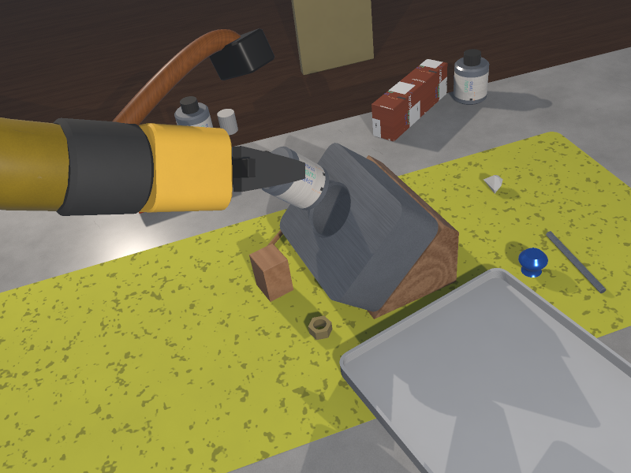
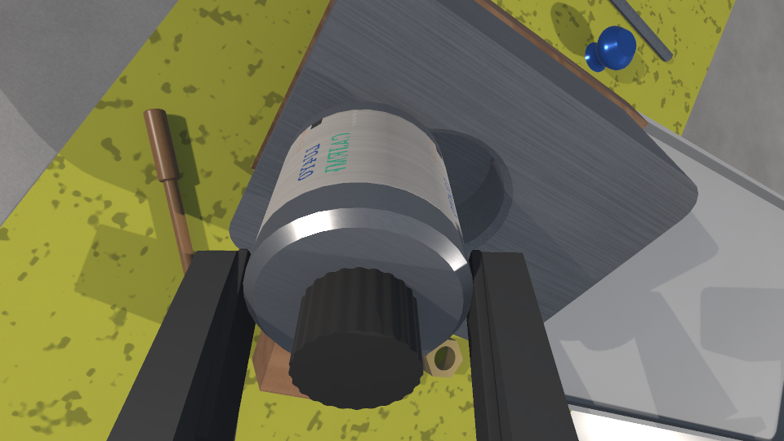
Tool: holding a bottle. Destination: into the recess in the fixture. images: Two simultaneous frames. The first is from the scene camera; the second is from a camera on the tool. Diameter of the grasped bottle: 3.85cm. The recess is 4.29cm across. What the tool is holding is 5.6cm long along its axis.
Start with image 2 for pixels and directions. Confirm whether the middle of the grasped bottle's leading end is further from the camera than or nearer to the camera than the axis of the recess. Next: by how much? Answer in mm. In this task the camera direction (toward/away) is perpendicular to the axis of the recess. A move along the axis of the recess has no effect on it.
Nearer, 15.5 mm

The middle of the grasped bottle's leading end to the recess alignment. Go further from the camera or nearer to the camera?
Further

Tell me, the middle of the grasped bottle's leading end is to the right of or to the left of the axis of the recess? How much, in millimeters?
Left, 16.6 mm

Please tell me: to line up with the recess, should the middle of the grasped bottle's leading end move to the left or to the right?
Right

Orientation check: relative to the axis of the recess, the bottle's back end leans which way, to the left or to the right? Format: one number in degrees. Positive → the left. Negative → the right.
-1

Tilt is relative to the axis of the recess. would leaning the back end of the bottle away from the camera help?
yes

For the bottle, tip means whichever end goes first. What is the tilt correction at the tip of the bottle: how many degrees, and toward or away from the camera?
3° toward the camera

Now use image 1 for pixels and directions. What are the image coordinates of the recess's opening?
(329, 209)

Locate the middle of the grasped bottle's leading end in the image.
(313, 189)

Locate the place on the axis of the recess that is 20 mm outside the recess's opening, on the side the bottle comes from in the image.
(311, 202)

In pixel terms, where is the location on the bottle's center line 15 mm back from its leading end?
(300, 182)

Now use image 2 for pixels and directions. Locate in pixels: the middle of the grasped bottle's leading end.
(366, 173)

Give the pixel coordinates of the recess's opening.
(429, 203)

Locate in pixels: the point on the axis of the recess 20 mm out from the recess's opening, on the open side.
(435, 252)

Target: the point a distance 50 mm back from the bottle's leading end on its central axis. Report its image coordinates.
(358, 337)

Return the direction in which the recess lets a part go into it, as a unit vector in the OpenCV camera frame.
[-0.01, -0.64, 0.77]

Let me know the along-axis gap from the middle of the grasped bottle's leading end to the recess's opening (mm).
7.2 mm

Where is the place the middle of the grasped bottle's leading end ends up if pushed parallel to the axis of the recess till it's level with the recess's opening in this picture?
(367, 158)

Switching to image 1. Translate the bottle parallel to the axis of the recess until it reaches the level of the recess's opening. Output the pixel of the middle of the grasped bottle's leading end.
(319, 191)

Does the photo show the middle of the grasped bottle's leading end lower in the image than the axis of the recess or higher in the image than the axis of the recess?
Higher

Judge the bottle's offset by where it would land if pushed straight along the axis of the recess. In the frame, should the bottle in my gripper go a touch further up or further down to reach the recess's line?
down
